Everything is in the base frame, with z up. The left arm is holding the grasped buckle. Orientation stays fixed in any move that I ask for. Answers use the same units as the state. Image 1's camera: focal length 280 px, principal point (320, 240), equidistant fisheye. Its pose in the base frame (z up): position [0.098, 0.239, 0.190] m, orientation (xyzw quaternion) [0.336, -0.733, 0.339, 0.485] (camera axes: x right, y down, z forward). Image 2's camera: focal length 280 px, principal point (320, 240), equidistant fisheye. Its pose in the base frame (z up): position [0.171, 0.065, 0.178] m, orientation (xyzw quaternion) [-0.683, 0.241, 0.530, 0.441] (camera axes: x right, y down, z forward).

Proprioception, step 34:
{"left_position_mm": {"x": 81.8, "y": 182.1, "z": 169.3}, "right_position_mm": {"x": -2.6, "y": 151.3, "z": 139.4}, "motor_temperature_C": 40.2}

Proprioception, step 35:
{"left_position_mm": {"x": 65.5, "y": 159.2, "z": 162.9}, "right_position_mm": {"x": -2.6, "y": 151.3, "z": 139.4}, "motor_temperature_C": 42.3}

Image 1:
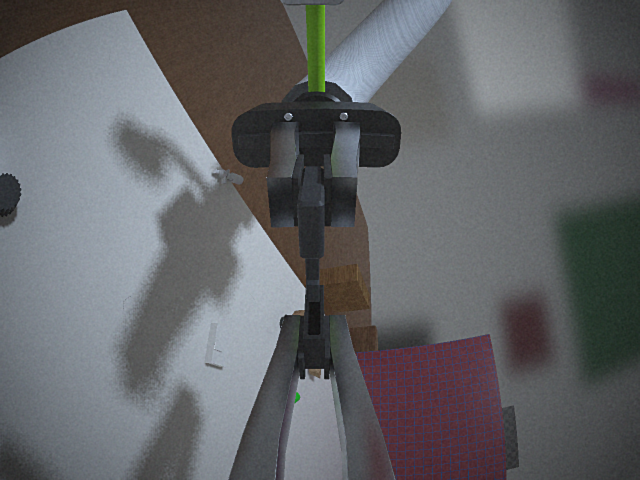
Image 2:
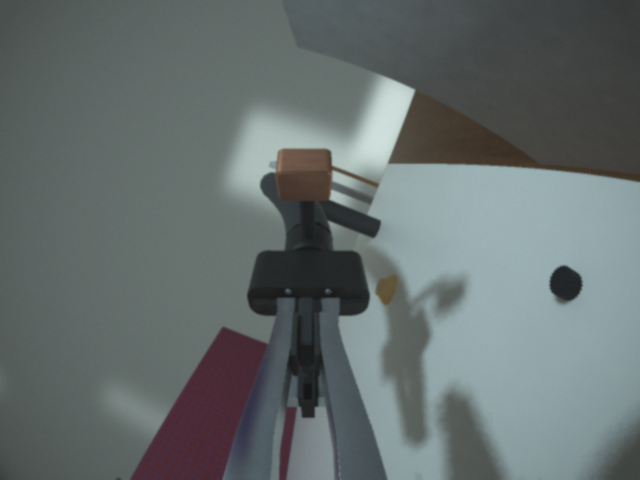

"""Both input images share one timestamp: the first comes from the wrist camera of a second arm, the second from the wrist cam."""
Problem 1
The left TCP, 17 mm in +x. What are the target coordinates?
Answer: {"x": 82.5, "y": 159.2, "z": 162.9}
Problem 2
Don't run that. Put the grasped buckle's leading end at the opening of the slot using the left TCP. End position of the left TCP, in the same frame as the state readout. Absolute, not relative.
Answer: {"x": 48.8, "y": 159.2, "z": 157.5}
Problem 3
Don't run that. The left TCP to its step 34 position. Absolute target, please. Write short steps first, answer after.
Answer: Now at {"x": 65.5, "y": 159.2, "z": 162.9}
Move by {"x": 16.3, "y": 22.9, "z": 6.4}
x: 65.5 + 16.3 = 81.8
y: 159.2 + 22.9 = 182.1
z: 162.9 + 6.4 = 169.3
Final answer: {"x": 81.8, "y": 182.1, "z": 169.3}
